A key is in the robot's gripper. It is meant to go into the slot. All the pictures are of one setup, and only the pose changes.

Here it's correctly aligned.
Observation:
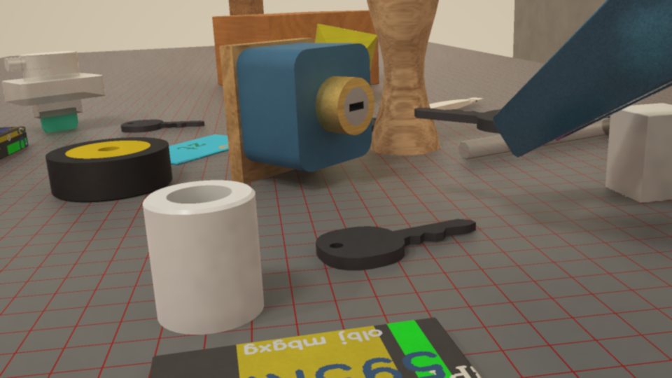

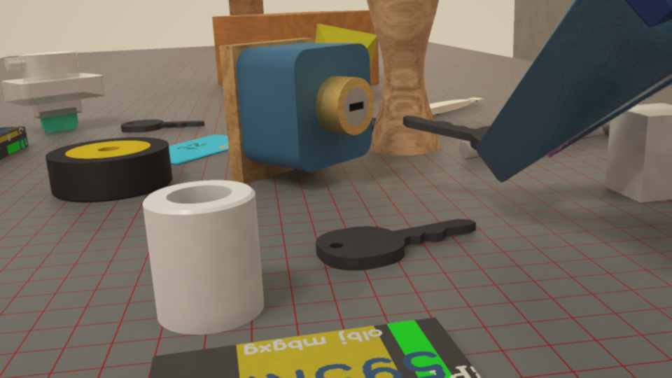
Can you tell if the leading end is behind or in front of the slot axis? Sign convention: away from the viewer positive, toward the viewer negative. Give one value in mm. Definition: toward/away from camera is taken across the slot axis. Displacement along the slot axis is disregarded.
1.5
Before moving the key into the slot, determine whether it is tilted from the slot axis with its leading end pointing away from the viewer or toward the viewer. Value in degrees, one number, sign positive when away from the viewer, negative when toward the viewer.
-12
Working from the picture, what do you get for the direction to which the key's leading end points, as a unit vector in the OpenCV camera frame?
[-0.85, -0.24, 0.46]

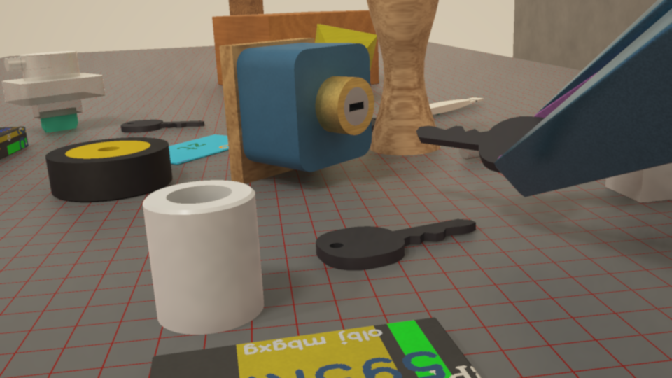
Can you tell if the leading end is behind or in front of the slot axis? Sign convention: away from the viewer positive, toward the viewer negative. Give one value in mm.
1.6
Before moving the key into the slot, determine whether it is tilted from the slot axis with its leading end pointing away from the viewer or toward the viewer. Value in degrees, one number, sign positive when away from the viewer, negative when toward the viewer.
0
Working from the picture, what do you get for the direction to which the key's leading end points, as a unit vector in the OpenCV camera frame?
[-0.75, -0.16, 0.65]

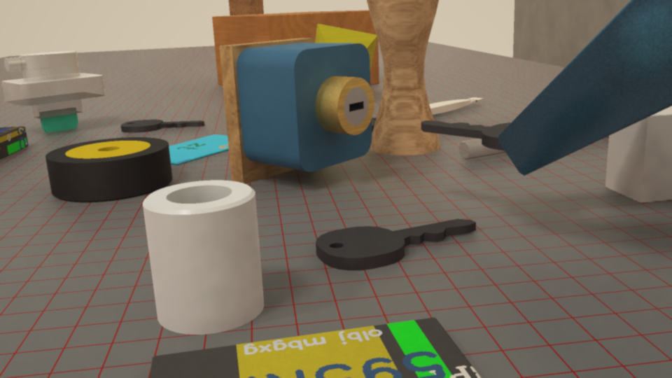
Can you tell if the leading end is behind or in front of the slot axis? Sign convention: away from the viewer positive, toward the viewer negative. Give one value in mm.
1.0
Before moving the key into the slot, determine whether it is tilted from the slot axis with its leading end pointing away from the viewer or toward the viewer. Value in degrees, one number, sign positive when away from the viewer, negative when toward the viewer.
2
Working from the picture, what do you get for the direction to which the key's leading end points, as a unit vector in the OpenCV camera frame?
[-0.72, -0.16, 0.67]

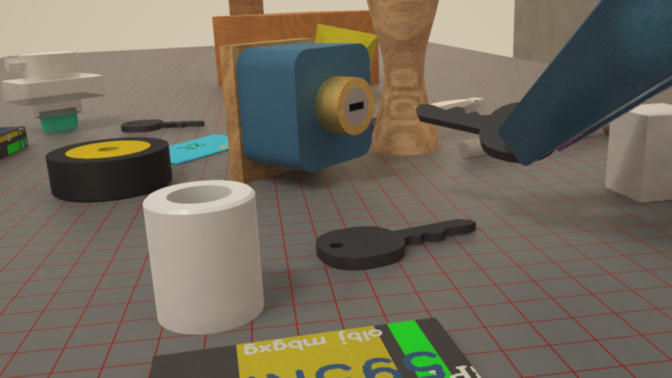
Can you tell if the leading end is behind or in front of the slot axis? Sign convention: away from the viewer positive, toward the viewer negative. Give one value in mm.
-1.9
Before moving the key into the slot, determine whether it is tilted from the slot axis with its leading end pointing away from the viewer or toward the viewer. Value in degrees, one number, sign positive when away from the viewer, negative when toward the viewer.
-2
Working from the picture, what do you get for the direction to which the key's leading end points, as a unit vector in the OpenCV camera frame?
[-0.76, -0.25, 0.61]

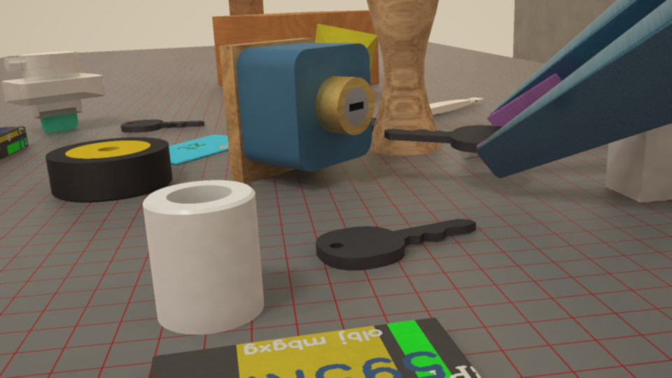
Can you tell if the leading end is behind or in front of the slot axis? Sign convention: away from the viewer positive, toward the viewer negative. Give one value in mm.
15.6
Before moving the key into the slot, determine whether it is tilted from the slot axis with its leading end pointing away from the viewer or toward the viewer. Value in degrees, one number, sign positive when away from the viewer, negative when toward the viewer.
-20
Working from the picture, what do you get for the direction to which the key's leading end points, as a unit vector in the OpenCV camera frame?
[-0.93, -0.08, 0.35]

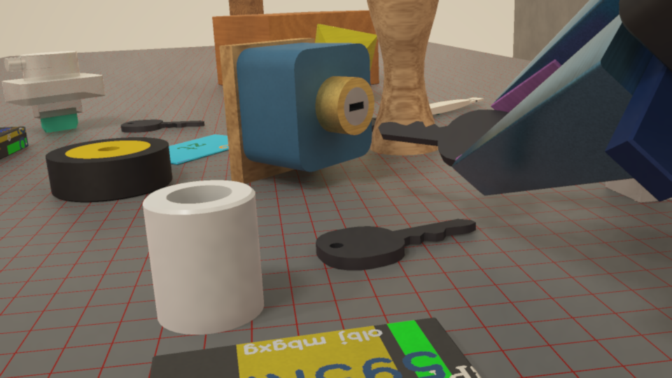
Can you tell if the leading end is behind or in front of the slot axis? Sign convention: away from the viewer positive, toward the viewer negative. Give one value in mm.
-6.0
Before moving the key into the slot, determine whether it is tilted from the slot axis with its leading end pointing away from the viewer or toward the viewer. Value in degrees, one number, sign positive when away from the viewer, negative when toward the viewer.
-1
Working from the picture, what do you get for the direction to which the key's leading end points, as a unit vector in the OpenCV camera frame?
[-0.76, -0.15, 0.64]

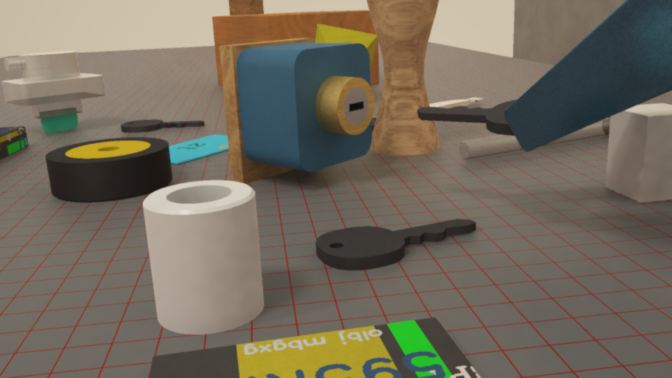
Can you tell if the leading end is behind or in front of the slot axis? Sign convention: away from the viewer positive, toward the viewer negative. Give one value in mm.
0.0
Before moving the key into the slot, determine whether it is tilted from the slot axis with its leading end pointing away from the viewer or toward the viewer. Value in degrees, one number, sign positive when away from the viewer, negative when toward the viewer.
-5
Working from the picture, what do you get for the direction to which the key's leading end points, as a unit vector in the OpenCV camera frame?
[-0.80, -0.10, 0.59]
